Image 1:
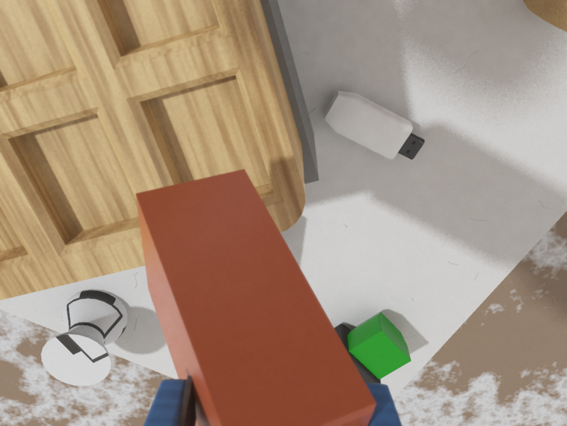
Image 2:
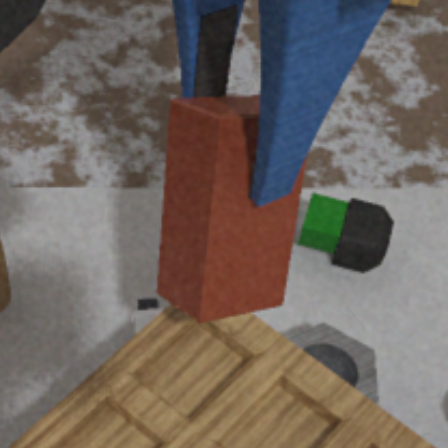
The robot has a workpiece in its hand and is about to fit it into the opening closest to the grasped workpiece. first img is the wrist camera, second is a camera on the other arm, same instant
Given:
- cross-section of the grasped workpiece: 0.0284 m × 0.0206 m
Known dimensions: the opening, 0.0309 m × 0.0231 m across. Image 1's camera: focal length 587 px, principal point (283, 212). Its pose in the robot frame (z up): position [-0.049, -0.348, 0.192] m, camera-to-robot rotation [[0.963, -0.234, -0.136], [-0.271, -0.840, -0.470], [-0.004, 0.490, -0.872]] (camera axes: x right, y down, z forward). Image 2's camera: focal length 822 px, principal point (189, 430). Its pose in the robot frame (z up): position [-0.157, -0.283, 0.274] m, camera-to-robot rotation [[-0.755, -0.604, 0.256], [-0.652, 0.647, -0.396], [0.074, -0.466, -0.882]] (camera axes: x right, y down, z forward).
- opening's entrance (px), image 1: (208, 152)
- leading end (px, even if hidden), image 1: (192, 230)
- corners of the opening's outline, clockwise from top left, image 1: (137, 104), (234, 77), (273, 197), (185, 219)
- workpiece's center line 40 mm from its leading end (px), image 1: (269, 406)
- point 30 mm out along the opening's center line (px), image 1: (190, 215)
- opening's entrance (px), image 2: (194, 360)
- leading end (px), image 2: (219, 301)
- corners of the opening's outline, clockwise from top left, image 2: (131, 369), (198, 308), (255, 351), (190, 415)
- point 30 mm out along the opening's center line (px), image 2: (203, 300)
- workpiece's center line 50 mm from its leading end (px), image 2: (241, 111)
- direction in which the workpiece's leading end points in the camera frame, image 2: [-0.09, 0.84, 0.53]
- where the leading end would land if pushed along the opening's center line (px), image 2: (210, 353)
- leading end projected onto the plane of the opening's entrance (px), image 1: (207, 173)
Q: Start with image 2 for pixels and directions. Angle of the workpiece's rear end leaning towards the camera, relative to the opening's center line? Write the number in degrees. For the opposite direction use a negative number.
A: -30
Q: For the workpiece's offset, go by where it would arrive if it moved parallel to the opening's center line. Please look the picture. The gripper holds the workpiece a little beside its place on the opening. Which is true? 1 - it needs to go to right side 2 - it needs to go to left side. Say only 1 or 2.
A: 2
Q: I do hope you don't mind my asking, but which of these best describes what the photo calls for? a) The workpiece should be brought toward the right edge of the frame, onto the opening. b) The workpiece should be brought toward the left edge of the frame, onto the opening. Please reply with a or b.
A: b
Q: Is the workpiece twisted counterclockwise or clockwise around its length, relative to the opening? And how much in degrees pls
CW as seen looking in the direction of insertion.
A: clockwise, 17°
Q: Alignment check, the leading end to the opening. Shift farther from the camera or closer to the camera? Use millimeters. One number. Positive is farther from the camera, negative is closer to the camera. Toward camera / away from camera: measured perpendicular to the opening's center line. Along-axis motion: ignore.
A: -3.2
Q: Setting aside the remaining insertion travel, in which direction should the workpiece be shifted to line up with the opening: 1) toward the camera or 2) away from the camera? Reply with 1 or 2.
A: 1
